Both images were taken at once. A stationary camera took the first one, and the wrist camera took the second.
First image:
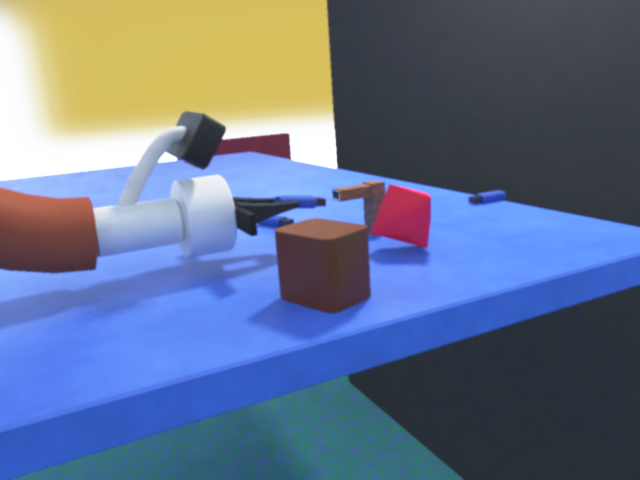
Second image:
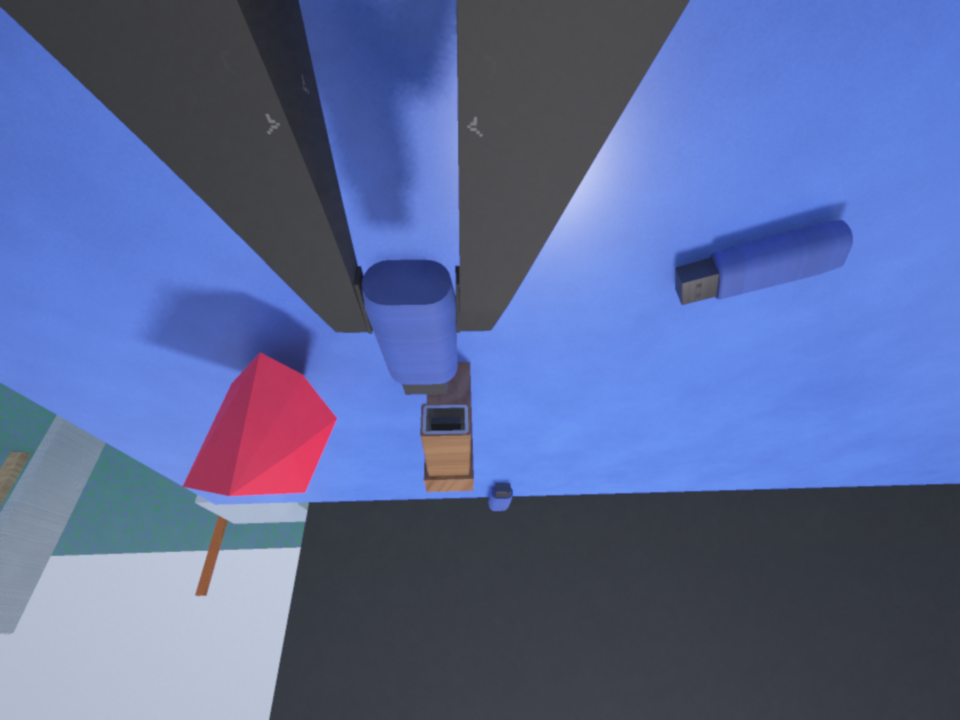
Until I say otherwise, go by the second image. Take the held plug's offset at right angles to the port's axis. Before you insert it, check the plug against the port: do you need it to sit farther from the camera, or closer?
Closer

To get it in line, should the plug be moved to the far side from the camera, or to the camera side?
To the camera side, 4.1 mm.

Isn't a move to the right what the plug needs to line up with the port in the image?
Yes

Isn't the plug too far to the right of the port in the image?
No

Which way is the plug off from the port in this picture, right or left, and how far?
Left, 4.4 mm

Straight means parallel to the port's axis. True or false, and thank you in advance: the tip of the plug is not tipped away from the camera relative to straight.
False

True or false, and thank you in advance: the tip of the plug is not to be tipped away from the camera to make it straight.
True
